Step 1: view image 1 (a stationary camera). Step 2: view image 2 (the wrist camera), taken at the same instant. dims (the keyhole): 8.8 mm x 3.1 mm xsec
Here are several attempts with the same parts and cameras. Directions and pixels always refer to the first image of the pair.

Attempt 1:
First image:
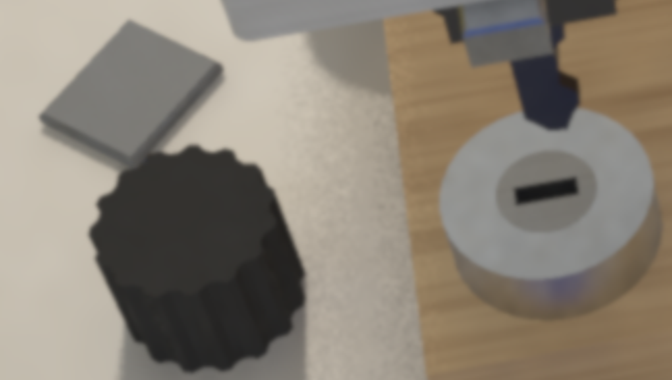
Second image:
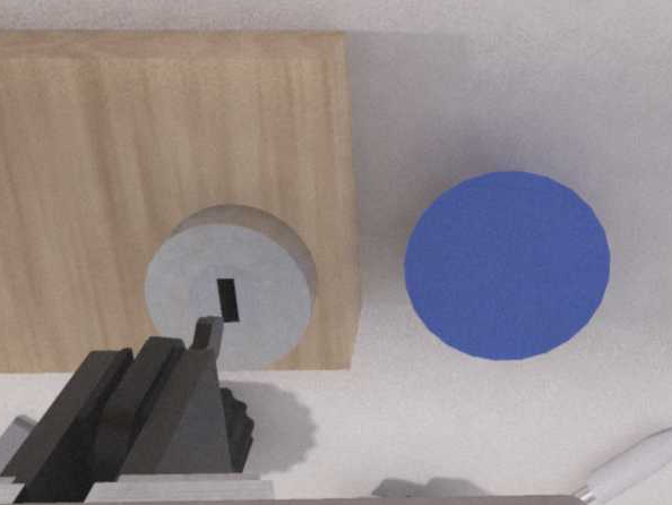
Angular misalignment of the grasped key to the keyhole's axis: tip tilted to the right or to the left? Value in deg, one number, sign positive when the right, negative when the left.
0
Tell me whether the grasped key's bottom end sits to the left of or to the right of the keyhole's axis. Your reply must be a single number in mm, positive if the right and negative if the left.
+4
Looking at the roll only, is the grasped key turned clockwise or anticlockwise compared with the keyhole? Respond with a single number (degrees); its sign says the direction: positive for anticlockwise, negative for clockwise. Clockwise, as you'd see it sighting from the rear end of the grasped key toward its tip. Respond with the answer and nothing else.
-7
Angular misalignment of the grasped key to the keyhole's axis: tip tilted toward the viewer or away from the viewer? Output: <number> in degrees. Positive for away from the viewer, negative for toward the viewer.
0
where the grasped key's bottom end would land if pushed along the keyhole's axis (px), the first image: x=577, y=197
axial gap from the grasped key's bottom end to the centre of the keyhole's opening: 17 mm

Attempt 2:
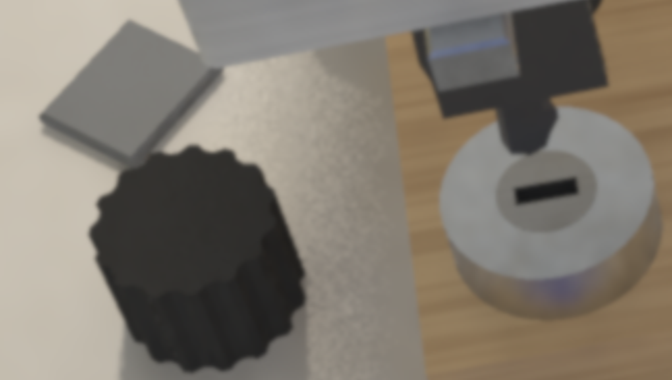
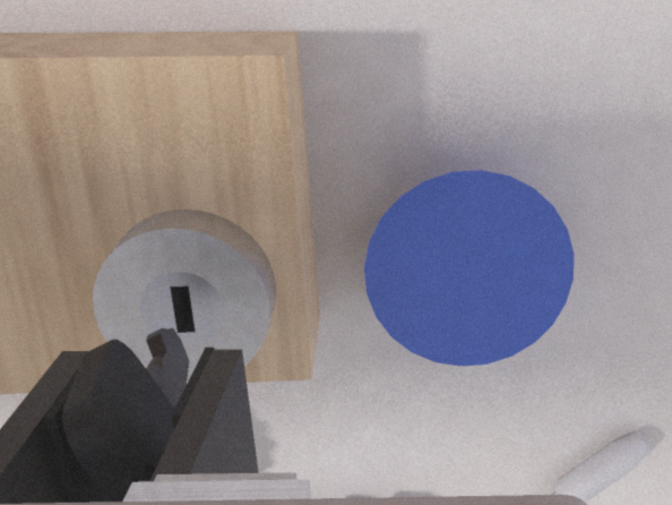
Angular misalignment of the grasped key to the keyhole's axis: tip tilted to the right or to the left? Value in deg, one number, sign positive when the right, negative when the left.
-2
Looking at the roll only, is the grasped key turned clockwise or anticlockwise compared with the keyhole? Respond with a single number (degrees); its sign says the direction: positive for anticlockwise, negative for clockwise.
+24
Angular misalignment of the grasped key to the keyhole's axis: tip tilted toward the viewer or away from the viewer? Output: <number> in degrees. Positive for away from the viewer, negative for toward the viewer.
+8
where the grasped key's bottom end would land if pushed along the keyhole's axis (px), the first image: x=546, y=191
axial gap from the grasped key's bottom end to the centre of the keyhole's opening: 11 mm
